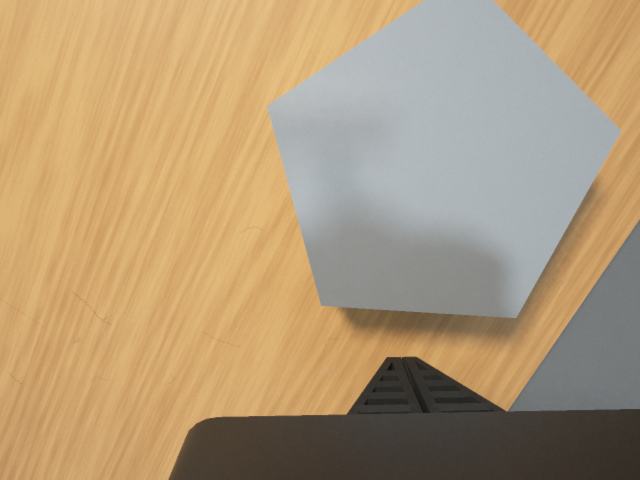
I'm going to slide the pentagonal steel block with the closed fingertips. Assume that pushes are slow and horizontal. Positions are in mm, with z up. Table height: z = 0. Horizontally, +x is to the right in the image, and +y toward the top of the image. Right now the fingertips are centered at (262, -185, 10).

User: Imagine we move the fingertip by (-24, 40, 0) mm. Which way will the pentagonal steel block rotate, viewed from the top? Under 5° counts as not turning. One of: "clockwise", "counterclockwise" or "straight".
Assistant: clockwise
